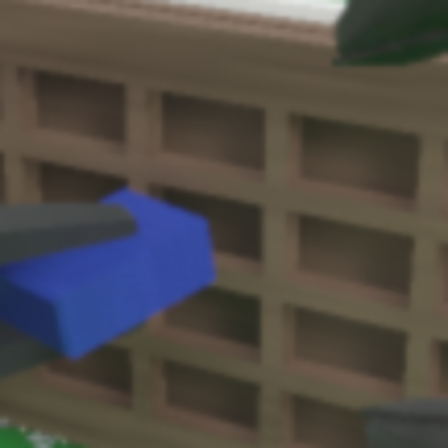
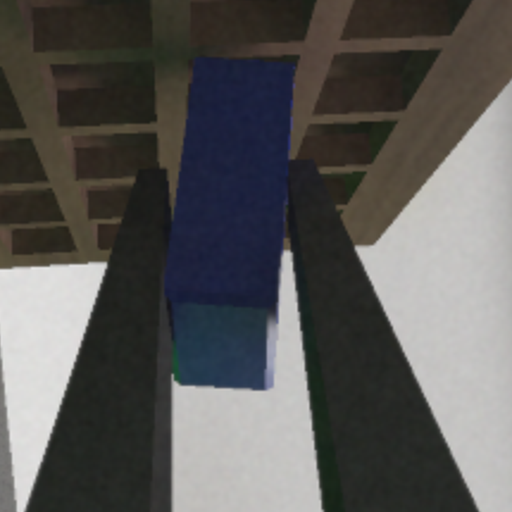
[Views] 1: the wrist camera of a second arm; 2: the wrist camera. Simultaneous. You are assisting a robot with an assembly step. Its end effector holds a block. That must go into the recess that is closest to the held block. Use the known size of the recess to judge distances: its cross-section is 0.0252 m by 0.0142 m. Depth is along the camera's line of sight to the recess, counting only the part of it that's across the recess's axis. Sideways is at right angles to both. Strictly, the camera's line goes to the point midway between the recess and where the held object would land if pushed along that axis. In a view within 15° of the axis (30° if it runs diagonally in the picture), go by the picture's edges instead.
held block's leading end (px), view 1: (173, 231)
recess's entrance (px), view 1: (204, 228)
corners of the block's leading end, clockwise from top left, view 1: (133, 192), (207, 221), (215, 271), (142, 240)
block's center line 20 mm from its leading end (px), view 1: (90, 275)
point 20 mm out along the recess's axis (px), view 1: (149, 265)
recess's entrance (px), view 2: (239, 90)
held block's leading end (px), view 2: (245, 112)
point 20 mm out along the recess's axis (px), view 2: (250, 232)
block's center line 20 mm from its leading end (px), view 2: (232, 240)
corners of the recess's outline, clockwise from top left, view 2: (188, 59), (300, 54), (282, 116), (186, 121)
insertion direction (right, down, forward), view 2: [-0.09, -0.97, 0.25]
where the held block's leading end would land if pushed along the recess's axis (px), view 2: (242, 80)
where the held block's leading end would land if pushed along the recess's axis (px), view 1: (185, 223)
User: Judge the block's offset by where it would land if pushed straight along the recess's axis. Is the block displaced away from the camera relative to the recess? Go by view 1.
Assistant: Yes
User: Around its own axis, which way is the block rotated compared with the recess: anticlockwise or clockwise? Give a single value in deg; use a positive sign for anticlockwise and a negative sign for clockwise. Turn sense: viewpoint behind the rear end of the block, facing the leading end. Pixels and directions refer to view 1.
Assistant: 3
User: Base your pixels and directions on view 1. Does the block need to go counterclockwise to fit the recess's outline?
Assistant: No
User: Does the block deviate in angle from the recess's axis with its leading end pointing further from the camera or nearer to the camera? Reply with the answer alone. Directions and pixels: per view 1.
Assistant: nearer
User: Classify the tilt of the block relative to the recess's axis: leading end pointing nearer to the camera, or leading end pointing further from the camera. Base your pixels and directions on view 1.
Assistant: nearer
